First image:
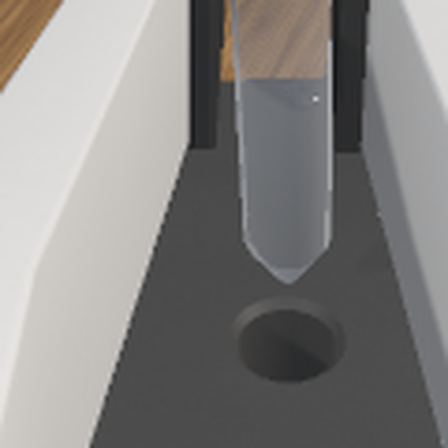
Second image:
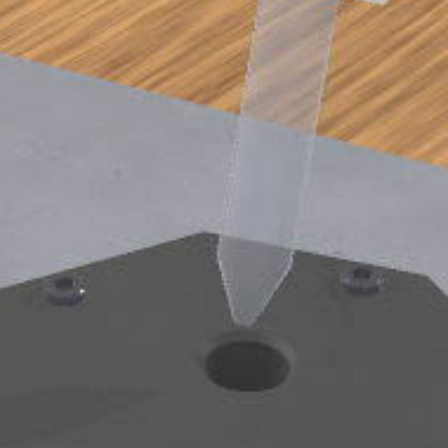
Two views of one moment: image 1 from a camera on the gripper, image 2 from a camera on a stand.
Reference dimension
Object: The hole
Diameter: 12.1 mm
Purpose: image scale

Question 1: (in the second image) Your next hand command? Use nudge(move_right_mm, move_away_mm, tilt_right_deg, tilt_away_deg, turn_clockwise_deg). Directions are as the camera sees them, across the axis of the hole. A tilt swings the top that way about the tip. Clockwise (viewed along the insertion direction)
nudge(0.8, 2.3, -7, -14, 0)
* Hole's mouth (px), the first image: (287, 338)
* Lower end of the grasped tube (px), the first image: (288, 273)
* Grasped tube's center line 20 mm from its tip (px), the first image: (286, 177)
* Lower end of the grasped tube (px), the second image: (243, 322)
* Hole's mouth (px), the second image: (247, 360)
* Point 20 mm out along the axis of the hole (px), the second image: (252, 241)
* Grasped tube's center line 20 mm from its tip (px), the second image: (266, 185)
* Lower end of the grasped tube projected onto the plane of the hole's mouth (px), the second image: (241, 370)
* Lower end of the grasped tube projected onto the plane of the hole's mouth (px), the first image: (286, 324)
